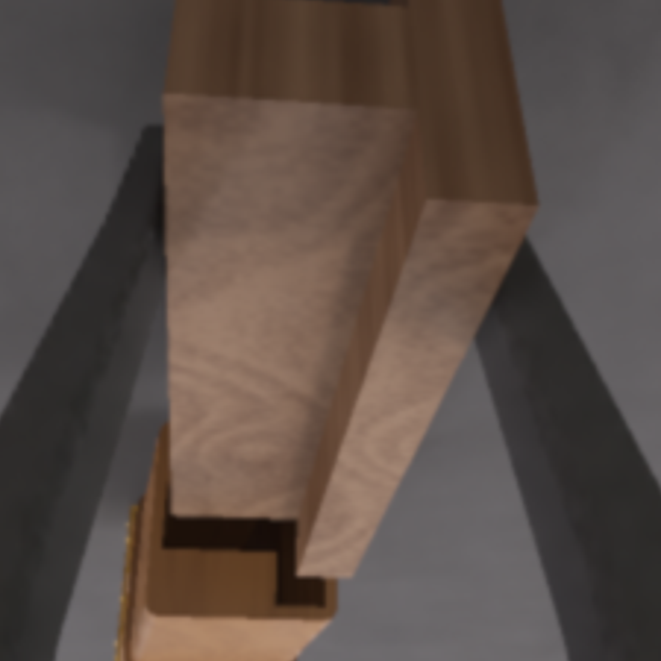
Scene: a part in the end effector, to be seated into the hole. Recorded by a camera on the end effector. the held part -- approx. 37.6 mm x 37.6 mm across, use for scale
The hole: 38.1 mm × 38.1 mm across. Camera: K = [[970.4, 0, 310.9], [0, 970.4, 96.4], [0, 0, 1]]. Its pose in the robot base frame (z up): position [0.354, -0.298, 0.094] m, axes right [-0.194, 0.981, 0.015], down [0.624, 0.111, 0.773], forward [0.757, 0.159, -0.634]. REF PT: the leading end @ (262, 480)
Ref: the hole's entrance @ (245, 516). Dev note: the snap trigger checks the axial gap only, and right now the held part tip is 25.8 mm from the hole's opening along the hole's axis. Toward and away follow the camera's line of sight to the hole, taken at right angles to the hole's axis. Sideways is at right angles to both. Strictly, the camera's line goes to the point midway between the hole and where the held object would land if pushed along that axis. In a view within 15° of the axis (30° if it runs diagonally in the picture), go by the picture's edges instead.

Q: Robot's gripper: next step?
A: Tilt the part's rear end 5 deg to the right, pivoting on its leading end. Then push it straight in.
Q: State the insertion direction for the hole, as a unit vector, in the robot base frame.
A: [1.00, 0.00, 0.00]
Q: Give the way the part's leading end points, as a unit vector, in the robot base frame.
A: [1.00, 0.09, 0.01]
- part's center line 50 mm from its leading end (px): (281, 384)
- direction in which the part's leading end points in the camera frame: [-0.10, 0.64, 0.76]
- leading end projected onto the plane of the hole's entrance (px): (245, 516)
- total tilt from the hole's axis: 5 deg
